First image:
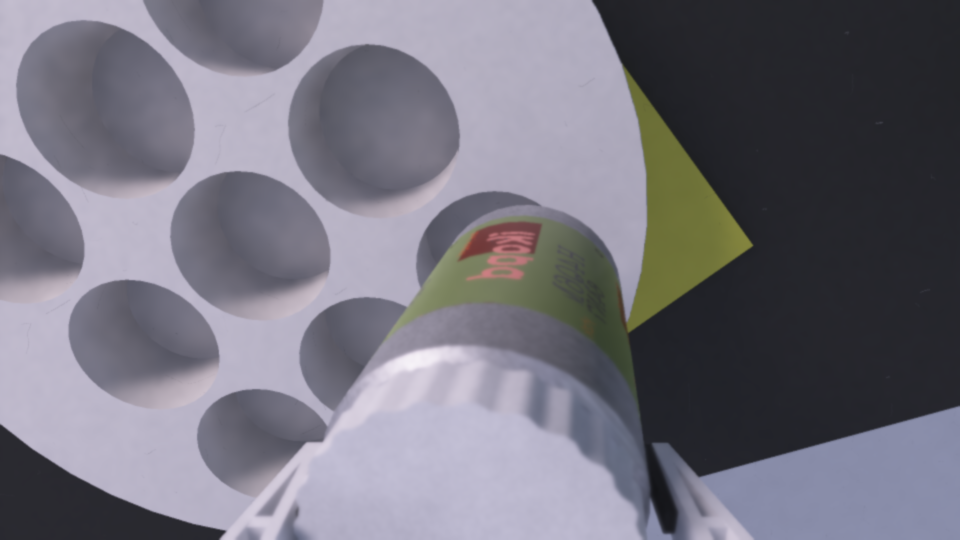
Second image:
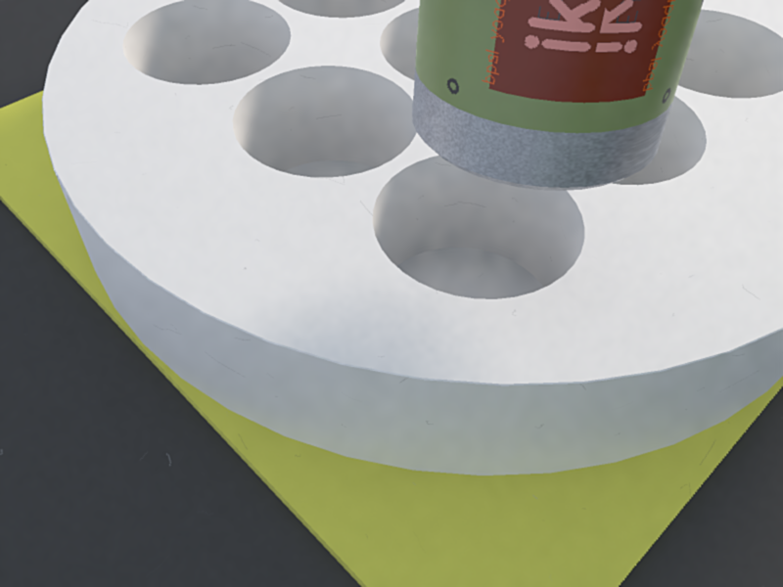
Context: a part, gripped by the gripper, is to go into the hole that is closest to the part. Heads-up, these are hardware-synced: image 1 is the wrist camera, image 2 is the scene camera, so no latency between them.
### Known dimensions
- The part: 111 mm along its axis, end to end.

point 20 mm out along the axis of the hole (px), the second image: (486, 165)
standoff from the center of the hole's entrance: 39.6 mm
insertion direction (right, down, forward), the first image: [0.00, -0.39, 0.92]
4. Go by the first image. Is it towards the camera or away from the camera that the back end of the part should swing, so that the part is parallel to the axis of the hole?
away
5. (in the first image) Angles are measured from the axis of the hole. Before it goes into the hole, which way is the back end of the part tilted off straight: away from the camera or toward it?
The back end is tilted 3° toward the camera.
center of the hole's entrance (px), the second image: (478, 218)
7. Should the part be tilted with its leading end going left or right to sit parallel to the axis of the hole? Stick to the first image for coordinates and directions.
left
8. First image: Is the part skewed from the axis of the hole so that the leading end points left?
no
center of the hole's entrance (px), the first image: (494, 267)
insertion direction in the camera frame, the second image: [-0.02, 0.66, 0.76]
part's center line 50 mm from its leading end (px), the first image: (510, 365)
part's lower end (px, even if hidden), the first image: (528, 291)
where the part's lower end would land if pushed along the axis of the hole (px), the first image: (522, 249)
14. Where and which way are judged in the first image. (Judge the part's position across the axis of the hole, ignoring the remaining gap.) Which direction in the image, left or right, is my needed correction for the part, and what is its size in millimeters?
Left, 11.5 mm
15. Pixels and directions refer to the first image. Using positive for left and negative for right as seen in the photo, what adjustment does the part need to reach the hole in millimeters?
+11.5 mm
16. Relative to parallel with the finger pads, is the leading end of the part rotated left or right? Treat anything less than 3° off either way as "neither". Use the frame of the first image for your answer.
right
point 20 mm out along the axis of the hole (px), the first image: (495, 288)
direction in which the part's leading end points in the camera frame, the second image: [-0.04, 0.77, 0.64]
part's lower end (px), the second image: (532, 129)
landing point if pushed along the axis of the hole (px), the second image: (509, 244)
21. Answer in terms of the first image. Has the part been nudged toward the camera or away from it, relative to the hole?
Toward it
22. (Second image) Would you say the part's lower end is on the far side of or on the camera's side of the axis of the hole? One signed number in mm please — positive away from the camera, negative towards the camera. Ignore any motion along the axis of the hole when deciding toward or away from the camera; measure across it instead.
-8.3
